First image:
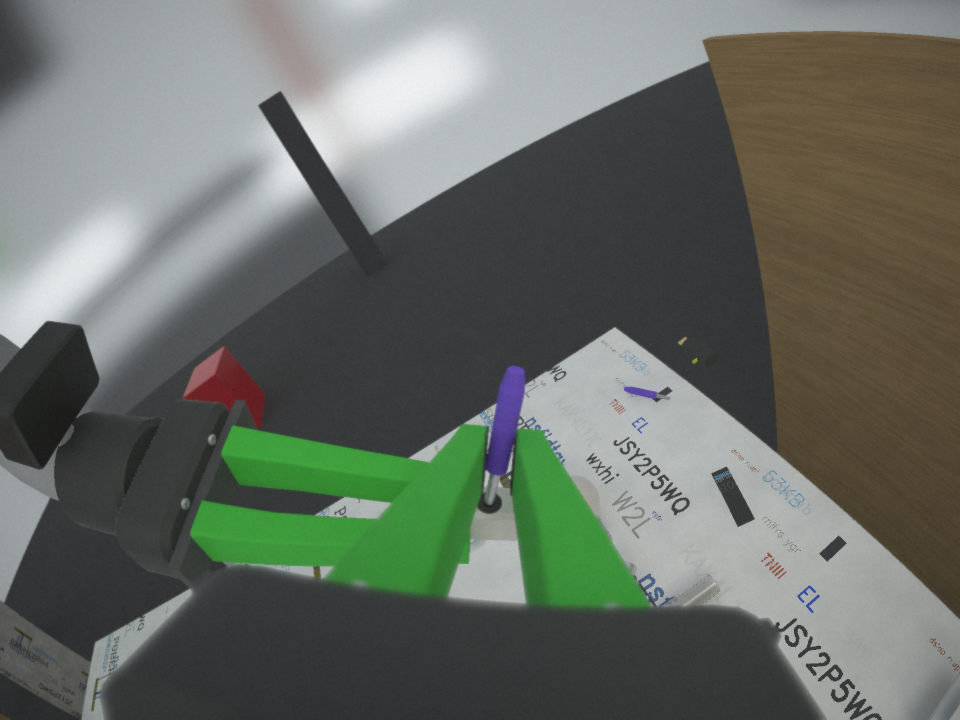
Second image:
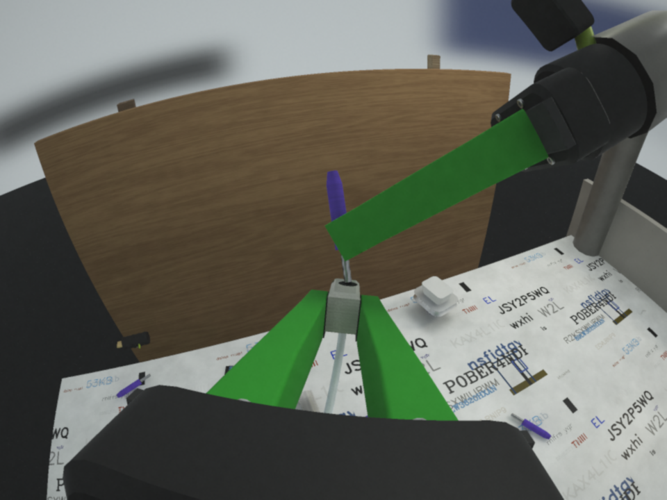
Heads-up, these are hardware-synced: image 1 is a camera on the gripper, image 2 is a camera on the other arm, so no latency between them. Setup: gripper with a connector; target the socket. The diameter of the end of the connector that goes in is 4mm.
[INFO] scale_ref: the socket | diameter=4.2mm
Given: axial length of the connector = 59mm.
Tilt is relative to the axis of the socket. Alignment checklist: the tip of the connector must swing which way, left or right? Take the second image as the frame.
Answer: left
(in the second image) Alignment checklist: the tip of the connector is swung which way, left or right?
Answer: right
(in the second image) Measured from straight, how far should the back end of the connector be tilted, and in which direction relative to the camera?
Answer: 6°, toward the camera
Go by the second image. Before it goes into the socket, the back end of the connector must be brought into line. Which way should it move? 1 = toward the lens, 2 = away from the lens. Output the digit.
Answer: 1
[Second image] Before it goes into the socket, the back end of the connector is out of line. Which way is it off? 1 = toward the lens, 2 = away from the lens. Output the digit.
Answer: 2
